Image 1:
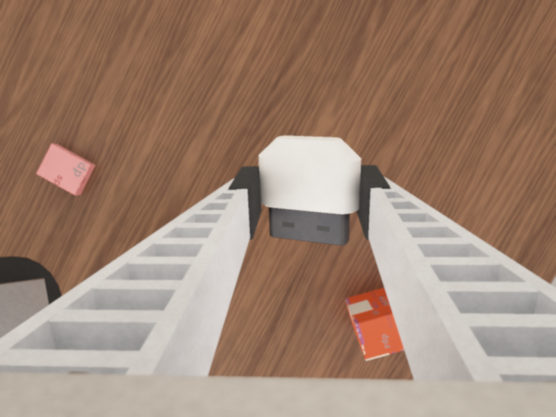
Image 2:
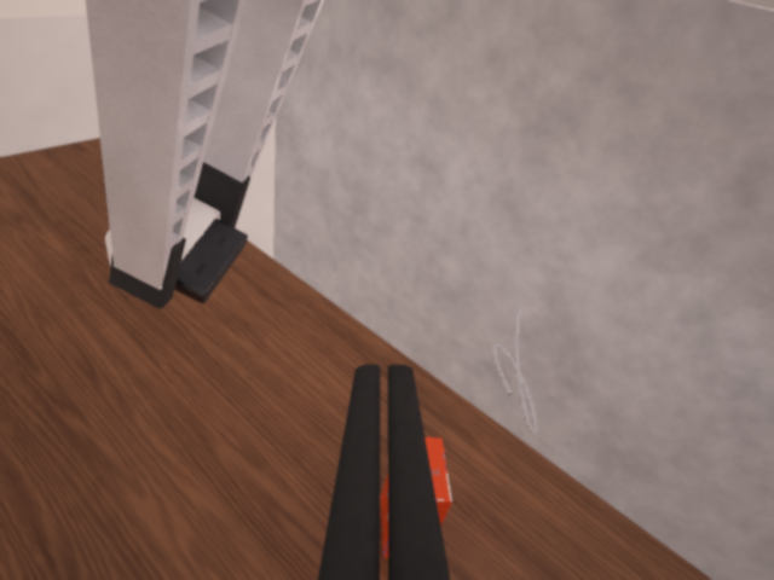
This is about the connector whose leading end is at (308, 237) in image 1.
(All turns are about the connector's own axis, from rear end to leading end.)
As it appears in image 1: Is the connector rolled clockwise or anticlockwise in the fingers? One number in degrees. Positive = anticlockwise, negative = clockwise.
-17
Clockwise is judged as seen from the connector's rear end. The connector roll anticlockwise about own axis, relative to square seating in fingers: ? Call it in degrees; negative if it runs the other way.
-17
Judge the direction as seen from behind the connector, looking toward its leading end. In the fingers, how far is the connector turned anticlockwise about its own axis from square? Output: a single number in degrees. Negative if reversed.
-17
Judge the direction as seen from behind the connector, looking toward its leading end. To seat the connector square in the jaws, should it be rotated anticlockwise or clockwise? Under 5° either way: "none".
Anticlockwise
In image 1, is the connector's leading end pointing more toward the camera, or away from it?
Away
